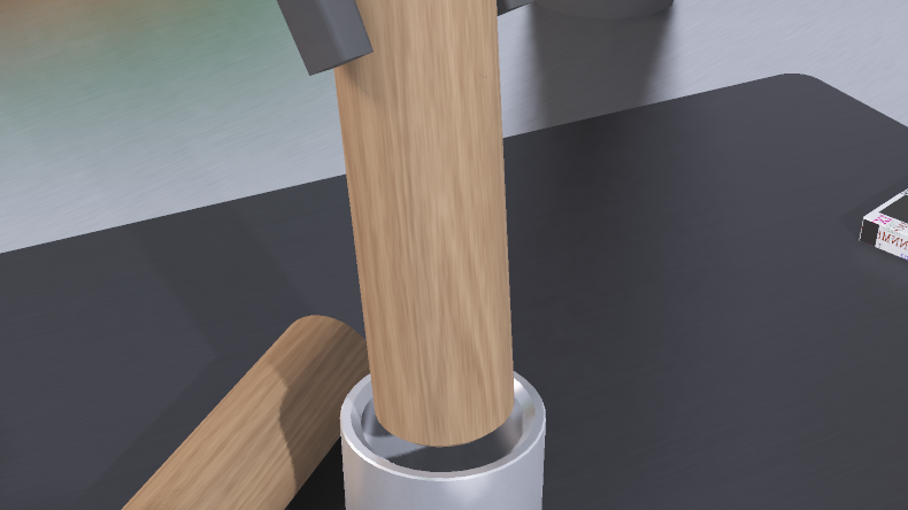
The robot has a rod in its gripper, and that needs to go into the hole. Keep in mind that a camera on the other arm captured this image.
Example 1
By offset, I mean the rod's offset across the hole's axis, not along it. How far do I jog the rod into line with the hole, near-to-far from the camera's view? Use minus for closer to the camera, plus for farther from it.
+2.8 mm
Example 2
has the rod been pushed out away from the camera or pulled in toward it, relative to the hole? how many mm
pulled in toward the camera, 2.8 mm
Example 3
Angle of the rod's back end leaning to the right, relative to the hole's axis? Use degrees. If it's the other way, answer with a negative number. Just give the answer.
-3
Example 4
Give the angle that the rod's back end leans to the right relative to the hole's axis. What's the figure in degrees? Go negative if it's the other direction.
-3
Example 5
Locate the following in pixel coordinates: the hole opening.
(443, 411)
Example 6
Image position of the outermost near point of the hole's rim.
(443, 465)
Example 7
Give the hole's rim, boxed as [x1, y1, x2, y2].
[360, 363, 525, 465]
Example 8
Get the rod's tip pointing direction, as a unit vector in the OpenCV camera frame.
[0.05, 0.84, 0.55]
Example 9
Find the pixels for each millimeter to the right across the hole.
4.9
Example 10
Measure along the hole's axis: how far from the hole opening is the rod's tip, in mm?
2.9 mm
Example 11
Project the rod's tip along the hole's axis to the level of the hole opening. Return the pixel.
(445, 420)
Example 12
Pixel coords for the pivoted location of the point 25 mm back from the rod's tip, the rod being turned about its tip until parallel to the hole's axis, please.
(444, 305)
